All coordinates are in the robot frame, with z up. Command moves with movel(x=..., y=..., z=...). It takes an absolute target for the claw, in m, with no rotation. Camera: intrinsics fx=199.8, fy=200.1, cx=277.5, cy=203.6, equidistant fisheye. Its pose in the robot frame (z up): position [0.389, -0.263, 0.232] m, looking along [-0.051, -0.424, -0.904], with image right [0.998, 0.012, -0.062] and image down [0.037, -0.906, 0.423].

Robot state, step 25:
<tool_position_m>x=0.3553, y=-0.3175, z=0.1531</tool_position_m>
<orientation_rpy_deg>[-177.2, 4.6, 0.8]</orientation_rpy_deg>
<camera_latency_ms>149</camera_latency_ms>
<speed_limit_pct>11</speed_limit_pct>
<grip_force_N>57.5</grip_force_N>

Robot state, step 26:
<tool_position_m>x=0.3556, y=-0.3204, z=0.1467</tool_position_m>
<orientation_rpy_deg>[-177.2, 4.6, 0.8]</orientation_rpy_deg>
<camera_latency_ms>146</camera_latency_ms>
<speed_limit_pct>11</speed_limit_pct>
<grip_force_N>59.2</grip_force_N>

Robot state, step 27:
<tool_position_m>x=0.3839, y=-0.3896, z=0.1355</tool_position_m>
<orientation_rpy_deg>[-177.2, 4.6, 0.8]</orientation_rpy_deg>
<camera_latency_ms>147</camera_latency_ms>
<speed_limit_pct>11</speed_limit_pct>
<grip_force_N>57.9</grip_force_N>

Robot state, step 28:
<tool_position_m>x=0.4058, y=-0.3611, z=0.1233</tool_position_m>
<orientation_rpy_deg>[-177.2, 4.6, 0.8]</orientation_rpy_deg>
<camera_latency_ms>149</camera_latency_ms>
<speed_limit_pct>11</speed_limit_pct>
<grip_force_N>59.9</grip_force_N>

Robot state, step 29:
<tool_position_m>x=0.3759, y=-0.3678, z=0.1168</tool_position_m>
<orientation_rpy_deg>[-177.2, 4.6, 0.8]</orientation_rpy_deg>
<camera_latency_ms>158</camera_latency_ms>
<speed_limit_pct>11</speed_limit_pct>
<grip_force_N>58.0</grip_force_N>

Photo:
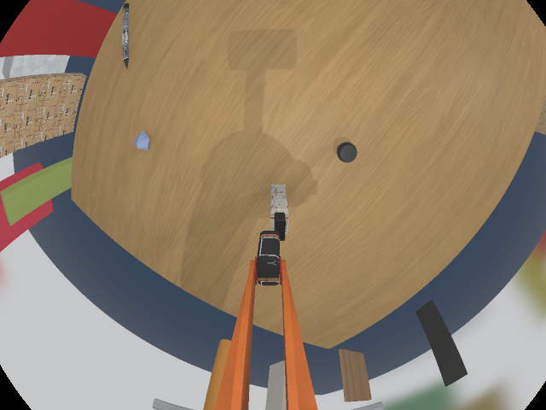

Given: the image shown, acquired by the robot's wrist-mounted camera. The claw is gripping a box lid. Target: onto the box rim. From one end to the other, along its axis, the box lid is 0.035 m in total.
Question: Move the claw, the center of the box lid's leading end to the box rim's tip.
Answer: movel(x=0.3837, y=-0.3610, z=0.1053)
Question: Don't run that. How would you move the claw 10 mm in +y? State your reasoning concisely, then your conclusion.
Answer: Now at x=0.3759, y=-0.3678, z=0.1168
Move by x=0.0000, y=0.0100, z=0.0000
x: 0.3759 + 0.0000 = 0.3759
y: -0.3678 + 0.0100 = -0.3578
z: 0.1168 + 0.0000 = 0.1168
Answer: movel(x=0.3759, y=-0.3578, z=0.1168)
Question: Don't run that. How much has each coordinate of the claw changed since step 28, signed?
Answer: x=-0.0299, y=-0.0067, z=-0.0065
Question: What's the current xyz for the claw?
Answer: x=0.3759, y=-0.3678, z=0.1168
